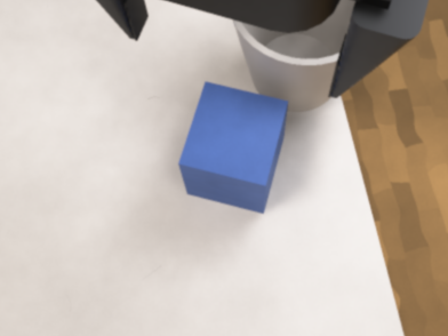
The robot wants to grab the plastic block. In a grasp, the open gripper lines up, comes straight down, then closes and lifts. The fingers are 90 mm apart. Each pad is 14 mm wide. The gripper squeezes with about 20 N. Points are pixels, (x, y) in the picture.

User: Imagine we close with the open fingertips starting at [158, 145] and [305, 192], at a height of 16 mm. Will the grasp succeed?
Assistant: Yes.
